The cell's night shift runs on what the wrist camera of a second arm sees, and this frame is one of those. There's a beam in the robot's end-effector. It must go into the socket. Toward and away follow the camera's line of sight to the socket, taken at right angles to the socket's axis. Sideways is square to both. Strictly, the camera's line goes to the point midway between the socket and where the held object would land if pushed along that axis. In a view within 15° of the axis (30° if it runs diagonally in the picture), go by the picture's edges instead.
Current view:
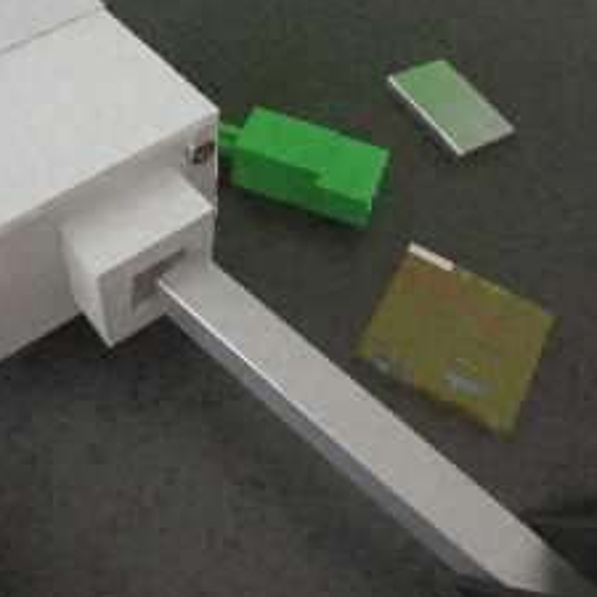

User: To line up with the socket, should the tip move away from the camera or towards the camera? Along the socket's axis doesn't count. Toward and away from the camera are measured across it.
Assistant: towards

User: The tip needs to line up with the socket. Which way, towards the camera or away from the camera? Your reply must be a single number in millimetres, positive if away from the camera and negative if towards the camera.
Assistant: -2.3

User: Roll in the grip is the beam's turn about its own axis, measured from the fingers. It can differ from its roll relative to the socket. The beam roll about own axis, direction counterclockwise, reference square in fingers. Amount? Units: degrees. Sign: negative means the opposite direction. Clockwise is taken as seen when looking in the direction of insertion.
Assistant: 0

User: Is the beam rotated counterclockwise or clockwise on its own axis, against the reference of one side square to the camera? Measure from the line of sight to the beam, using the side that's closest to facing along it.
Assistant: clockwise

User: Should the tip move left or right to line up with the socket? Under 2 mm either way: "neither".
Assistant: left

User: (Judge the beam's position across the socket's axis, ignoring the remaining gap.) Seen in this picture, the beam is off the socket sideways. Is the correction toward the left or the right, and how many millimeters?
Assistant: Toward the left, 2.8 mm

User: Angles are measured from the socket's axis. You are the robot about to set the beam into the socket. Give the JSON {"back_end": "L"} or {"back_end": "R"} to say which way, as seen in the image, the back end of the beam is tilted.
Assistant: {"back_end": "R"}

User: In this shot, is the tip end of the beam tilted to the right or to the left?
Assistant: It's tilted to the left.
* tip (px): [177, 278]
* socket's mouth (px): [159, 281]
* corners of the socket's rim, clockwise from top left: [133, 279], [183, 250], [183, 282], [137, 311]
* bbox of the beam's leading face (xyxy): [155, 247, 198, 309]
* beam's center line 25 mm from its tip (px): [279, 367]
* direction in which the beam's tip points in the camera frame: [-0.68, -0.58, 0.46]
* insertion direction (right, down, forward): [-0.58, -0.65, 0.50]
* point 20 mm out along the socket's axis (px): [228, 362]
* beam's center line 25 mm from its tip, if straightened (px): [265, 379]
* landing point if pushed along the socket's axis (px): [175, 275]
